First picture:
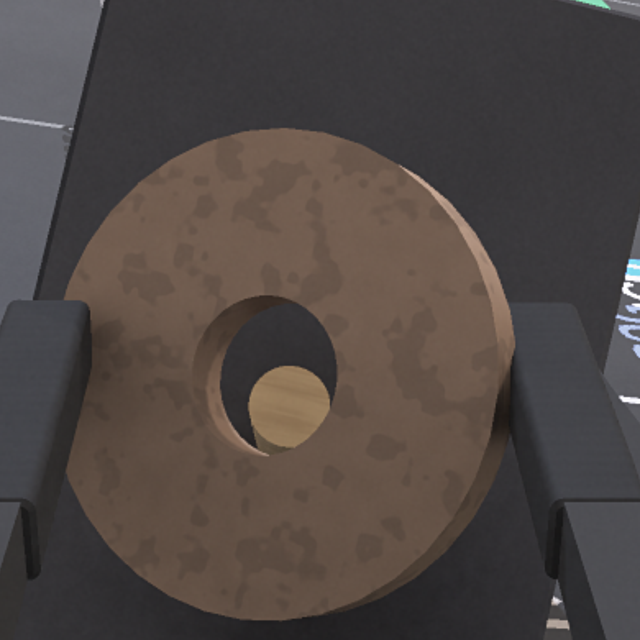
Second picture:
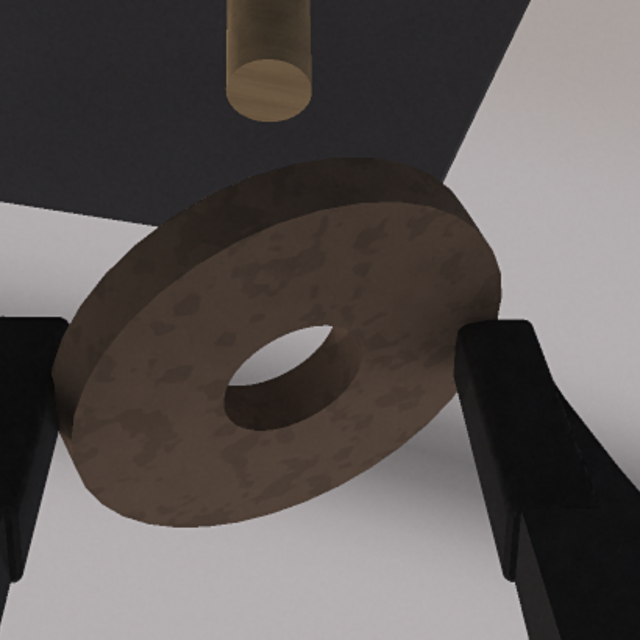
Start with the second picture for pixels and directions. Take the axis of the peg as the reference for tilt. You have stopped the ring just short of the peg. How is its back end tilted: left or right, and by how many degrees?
Right, 24°

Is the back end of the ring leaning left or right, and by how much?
Right, 24°

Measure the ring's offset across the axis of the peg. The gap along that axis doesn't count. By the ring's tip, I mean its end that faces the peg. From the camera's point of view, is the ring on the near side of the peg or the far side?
The near side.

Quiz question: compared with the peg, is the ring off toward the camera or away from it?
Toward it

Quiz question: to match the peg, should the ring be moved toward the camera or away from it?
Away from it

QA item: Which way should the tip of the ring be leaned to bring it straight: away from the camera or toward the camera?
The tip should be leaned 2° toward the camera.

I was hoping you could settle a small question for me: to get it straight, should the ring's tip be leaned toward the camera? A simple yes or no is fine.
Yes
